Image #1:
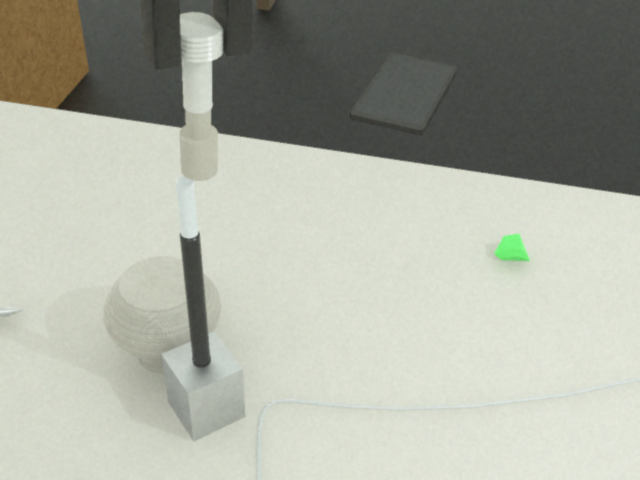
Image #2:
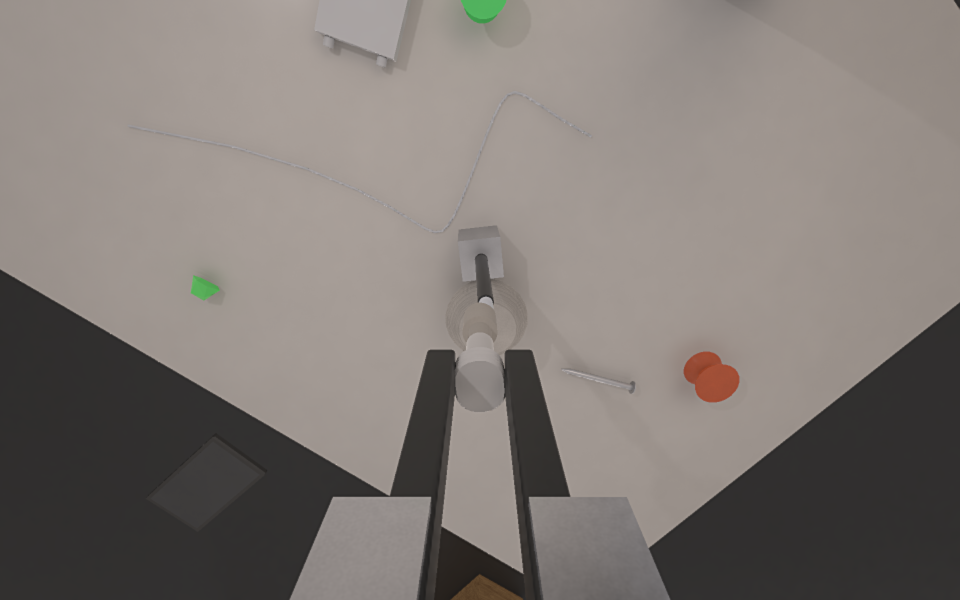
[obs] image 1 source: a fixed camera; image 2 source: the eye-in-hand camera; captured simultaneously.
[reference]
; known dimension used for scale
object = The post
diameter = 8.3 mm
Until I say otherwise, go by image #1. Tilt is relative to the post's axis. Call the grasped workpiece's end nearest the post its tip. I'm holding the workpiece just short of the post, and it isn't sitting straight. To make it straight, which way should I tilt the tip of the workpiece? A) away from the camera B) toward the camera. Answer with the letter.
B

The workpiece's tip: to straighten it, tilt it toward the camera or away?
Toward, by 3°.

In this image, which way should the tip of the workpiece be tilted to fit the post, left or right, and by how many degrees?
Right, 3 degrees

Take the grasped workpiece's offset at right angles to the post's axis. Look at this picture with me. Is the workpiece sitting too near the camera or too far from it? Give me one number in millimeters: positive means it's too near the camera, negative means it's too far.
+7 mm

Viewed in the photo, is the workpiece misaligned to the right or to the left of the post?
Right

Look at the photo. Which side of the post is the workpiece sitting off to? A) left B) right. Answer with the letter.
B
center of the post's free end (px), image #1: (184, 180)
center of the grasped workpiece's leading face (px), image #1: (199, 169)
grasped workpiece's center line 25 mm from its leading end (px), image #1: (198, 124)
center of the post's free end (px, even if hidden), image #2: (488, 324)
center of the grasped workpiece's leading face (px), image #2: (479, 317)
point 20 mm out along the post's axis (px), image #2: (489, 341)
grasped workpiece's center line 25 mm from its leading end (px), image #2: (479, 336)
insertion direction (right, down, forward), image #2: [-0.03, -0.37, 0.93]
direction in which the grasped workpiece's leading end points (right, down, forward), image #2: [0.00, -0.31, 0.95]
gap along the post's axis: 10 mm
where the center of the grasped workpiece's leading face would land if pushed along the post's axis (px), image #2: (479, 310)
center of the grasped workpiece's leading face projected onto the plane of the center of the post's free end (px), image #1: (200, 187)
